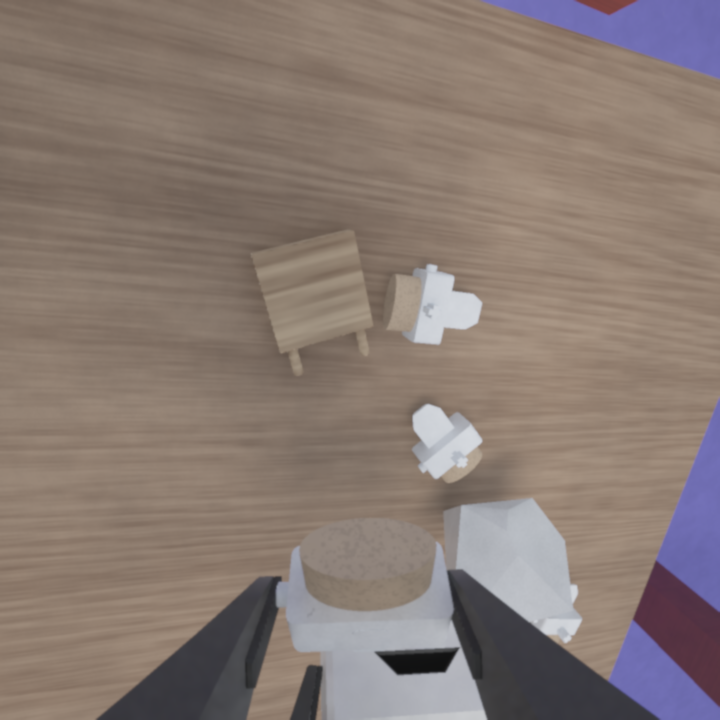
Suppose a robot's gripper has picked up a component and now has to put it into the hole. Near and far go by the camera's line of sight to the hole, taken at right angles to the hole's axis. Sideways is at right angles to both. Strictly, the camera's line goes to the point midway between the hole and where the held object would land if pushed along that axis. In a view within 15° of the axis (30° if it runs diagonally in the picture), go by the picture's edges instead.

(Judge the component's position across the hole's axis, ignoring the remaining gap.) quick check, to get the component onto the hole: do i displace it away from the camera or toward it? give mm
away from the camera, 11 mm

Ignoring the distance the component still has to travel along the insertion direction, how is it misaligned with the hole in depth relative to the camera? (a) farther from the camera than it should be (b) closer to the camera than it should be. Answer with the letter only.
b

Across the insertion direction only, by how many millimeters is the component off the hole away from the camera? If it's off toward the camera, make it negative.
-11 mm

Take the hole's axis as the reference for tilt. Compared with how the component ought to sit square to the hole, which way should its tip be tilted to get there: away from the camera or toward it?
Toward it

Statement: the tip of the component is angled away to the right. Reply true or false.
true

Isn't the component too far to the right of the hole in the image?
No

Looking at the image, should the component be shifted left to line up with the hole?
No

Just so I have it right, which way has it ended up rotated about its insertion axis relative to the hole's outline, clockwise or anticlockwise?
Clockwise

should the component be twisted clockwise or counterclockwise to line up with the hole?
counterclockwise
